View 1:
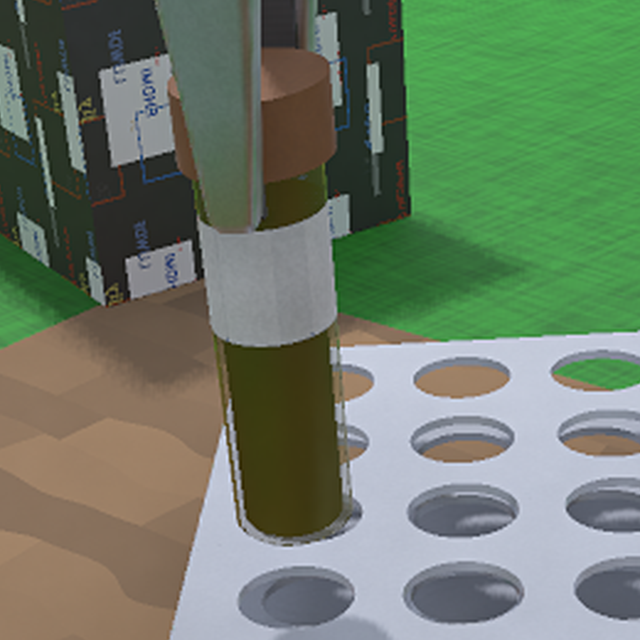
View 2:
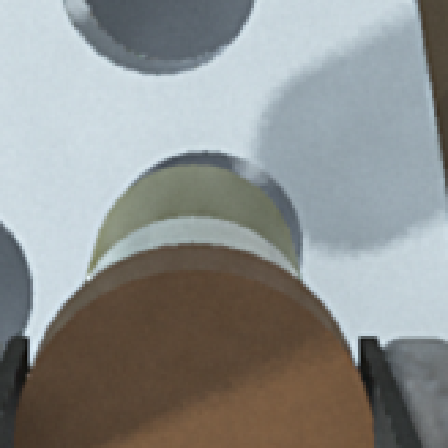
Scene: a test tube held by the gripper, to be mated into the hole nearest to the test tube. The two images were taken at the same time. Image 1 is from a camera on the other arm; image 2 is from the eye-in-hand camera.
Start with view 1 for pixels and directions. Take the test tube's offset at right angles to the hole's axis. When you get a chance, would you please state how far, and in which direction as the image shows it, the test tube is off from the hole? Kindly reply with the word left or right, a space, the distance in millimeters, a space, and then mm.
right 1.1 mm
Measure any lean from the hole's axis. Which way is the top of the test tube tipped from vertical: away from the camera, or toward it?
toward
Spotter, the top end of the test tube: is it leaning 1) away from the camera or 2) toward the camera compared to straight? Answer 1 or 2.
2
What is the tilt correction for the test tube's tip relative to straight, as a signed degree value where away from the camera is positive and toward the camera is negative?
-3.2°
